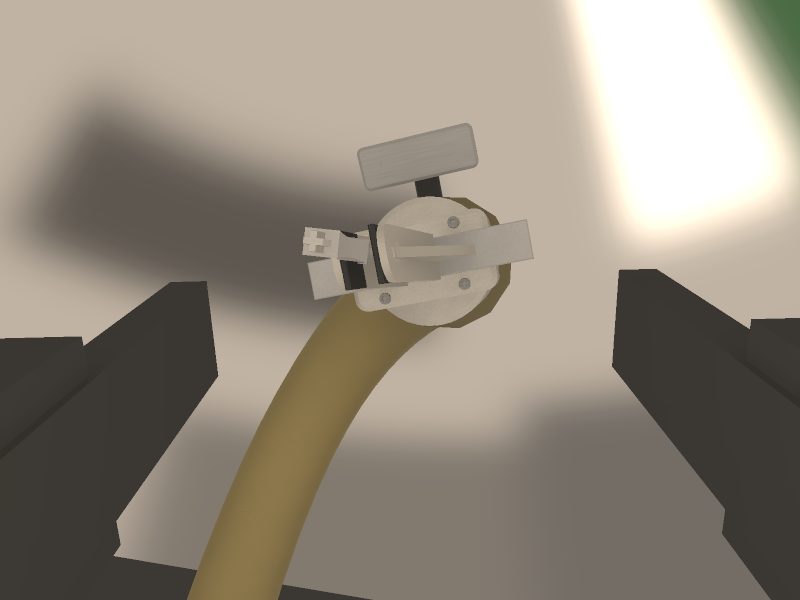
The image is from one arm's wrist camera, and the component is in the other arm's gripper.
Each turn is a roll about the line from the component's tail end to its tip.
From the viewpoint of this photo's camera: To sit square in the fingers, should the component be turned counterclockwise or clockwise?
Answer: counterclockwise
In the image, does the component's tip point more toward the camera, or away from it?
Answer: toward
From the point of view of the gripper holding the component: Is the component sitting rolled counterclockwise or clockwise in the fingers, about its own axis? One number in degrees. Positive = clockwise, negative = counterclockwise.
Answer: -17
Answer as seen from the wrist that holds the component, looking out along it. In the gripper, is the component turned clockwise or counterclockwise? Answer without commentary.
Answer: counterclockwise
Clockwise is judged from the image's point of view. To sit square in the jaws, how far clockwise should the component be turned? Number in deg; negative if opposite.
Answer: -17
